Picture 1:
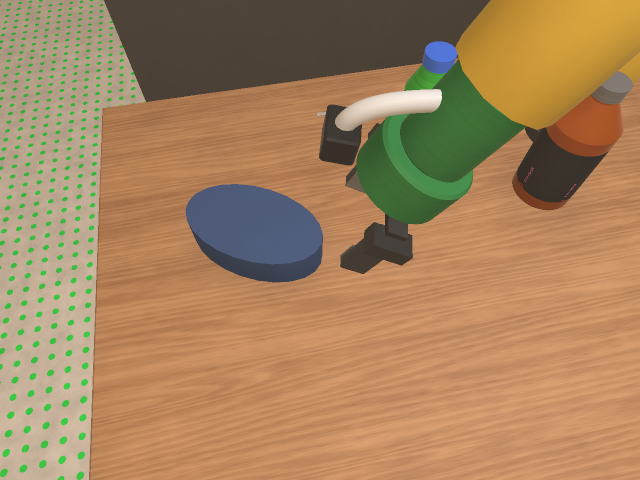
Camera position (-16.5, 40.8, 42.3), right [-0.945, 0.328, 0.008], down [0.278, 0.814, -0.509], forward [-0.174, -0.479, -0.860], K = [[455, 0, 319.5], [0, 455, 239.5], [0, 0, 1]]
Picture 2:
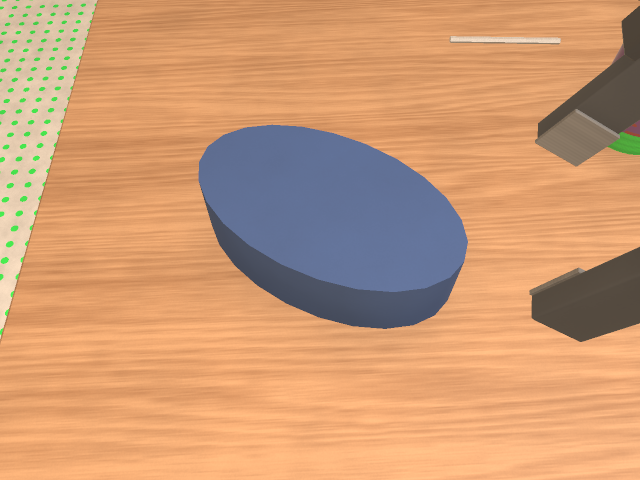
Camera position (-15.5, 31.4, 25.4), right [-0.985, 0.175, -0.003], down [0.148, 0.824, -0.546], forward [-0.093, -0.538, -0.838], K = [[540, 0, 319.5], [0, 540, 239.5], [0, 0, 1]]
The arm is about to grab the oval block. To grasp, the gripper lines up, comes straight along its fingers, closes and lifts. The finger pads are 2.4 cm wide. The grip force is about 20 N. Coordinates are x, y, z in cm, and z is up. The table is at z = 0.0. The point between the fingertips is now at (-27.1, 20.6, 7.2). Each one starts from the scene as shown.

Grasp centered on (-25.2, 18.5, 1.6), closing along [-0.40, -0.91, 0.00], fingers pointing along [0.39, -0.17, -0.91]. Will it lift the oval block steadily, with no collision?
No.

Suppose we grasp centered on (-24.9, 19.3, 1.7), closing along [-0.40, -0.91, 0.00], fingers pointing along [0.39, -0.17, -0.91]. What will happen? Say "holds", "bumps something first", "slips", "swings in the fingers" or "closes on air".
slips

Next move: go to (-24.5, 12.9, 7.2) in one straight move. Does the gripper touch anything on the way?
No.

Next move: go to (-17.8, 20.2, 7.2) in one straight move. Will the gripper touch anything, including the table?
No.

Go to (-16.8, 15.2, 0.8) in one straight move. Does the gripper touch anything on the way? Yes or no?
Yes
